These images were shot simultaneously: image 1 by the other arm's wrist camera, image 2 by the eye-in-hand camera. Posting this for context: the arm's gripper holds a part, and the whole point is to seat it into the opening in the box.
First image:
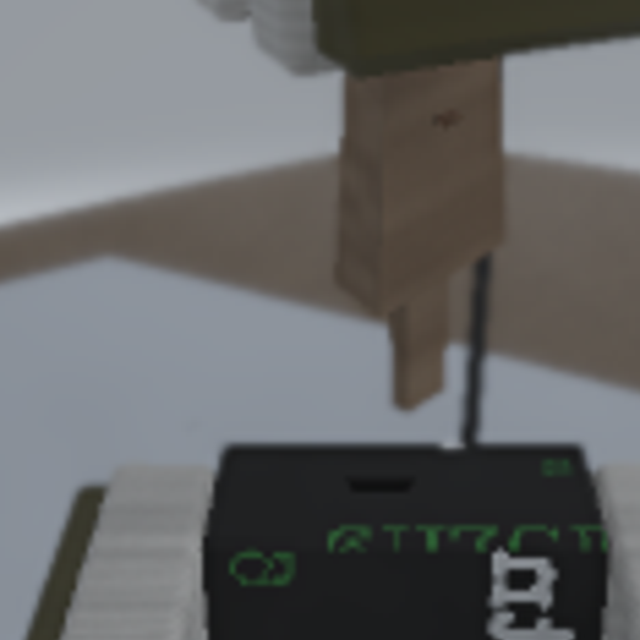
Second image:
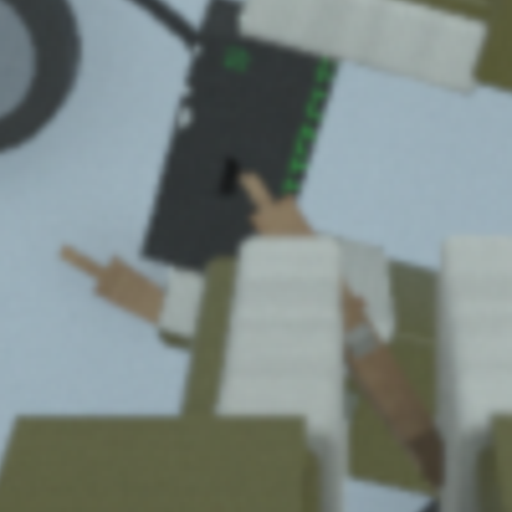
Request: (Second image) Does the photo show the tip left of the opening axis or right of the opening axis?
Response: right
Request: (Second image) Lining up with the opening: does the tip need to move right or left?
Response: left
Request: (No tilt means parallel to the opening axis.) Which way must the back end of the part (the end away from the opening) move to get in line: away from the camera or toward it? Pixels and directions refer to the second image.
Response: Toward it
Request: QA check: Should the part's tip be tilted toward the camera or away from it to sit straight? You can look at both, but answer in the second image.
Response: The tip should be tilted 3.6° away from the camera.
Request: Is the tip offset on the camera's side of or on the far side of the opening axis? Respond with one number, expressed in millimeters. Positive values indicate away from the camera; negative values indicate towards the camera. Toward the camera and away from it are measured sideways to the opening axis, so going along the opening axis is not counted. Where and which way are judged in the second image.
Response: -2.7
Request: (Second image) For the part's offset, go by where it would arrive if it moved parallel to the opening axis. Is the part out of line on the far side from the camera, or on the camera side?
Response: On the camera side, 2.7 mm.
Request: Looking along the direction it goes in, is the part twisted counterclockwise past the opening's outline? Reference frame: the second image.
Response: Yes.
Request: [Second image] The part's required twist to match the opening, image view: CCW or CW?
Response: CW
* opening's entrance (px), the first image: (380, 485)
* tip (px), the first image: (420, 397)
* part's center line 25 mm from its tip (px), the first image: (422, 130)
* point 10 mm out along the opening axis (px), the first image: (380, 372)
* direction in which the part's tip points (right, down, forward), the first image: [0.02, 0.68, 0.74]
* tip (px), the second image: (255, 190)
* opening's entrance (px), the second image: (230, 178)
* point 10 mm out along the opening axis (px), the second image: (224, 210)
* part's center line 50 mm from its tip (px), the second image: (432, 455)
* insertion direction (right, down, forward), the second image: [-0.01, -0.36, 0.93]
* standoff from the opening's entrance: 9.2 mm
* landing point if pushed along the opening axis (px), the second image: (258, 161)
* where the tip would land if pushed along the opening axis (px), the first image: (419, 502)
